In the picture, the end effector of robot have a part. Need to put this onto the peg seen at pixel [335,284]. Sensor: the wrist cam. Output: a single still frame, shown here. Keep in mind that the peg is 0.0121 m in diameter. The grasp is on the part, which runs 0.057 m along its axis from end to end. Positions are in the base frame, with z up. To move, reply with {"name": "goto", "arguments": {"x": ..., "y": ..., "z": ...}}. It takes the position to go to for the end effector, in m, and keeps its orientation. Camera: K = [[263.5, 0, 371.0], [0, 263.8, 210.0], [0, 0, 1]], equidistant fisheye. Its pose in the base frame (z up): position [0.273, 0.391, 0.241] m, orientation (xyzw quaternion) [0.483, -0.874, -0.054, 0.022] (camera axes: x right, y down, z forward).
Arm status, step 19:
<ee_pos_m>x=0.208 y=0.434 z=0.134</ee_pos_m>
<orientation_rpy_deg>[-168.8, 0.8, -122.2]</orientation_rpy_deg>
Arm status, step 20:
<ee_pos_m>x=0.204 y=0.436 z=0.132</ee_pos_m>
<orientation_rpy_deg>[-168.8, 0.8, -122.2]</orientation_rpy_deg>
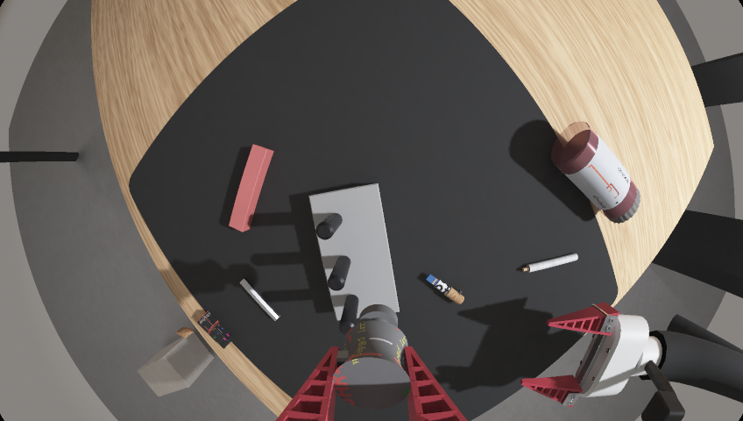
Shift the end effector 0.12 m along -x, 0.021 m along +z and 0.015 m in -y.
{"name": "goto", "arguments": {"x": 0.084, "y": 0.421, "z": 0.153}}
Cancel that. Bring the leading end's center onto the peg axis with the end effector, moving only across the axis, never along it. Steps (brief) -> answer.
Now at x=0.204 y=0.436 z=0.132
Move by x=0.026 y=0.018 z=0.000
x: 0.204 + 0.026 = 0.230
y: 0.436 + 0.018 = 0.454
z: 0.132 + 0.000 = 0.132
Final answer: {"name": "goto", "arguments": {"x": 0.230, "y": 0.454, "z": 0.132}}
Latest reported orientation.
[-168.8, 0.8, -122.2]
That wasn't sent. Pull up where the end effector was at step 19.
x=0.208 y=0.434 z=0.134
